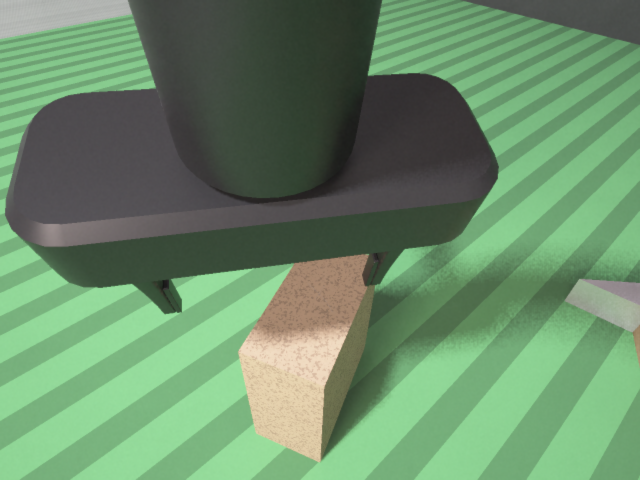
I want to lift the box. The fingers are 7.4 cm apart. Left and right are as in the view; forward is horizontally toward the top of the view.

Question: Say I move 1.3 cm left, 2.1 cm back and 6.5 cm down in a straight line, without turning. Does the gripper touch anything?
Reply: Yes.
